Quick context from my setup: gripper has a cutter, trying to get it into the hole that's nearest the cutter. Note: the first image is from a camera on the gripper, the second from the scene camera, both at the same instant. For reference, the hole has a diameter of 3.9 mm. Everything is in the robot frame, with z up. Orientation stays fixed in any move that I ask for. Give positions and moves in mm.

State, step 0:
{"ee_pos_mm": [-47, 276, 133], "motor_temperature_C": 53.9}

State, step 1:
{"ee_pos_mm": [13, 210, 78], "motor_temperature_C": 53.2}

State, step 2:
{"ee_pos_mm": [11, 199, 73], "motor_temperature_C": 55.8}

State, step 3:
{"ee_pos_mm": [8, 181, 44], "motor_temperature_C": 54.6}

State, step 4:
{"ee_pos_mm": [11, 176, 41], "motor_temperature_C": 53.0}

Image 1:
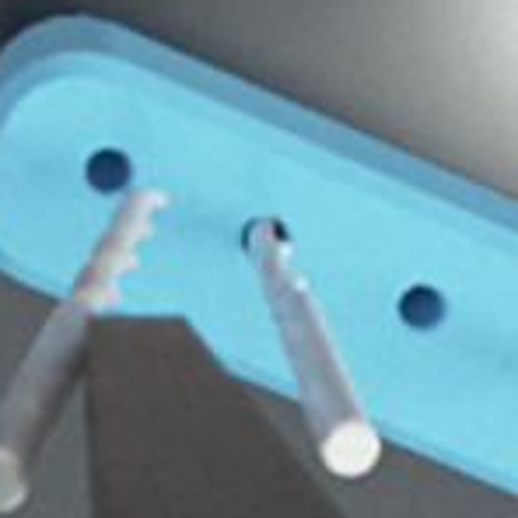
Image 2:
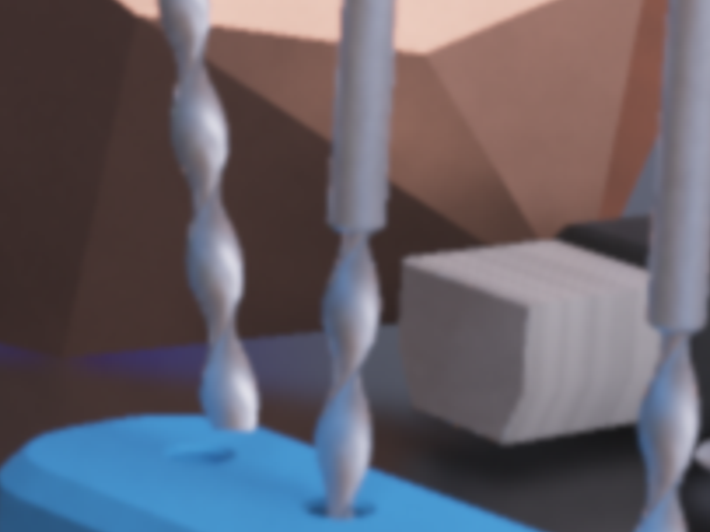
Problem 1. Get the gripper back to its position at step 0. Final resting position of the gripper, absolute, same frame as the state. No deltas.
[-47, 276, 133]
